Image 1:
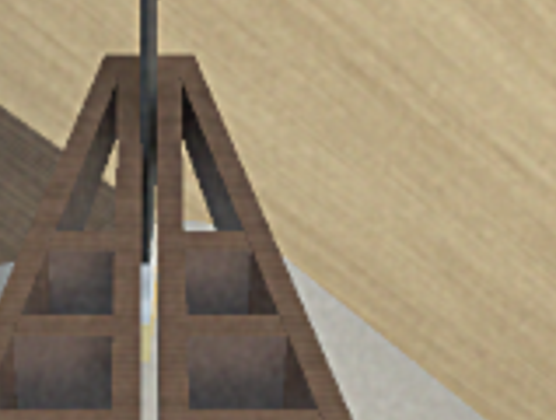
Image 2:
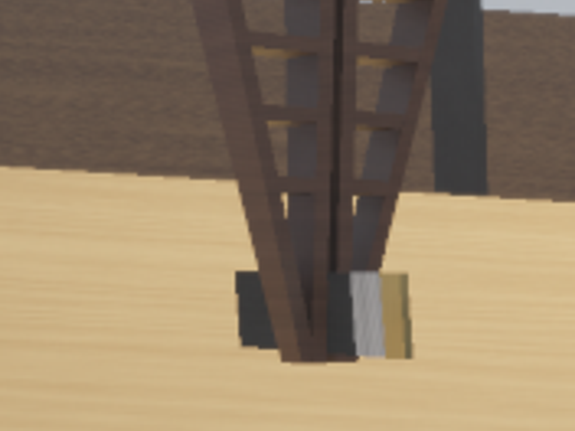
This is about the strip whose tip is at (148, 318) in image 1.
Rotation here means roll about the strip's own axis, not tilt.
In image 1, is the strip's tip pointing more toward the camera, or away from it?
Away
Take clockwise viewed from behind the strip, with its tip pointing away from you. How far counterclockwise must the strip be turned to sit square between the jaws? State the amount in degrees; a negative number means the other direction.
4
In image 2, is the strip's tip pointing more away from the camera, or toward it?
Toward
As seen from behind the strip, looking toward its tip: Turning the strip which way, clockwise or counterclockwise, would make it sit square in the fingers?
Counterclockwise
